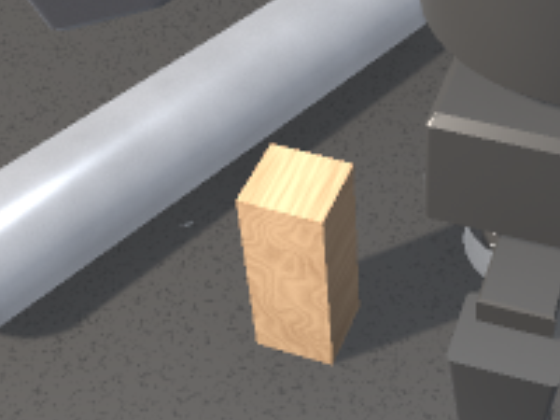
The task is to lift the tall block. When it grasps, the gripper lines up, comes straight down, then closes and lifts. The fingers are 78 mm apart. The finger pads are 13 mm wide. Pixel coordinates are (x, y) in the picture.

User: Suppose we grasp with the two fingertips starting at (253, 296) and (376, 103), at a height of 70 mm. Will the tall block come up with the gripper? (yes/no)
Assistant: no
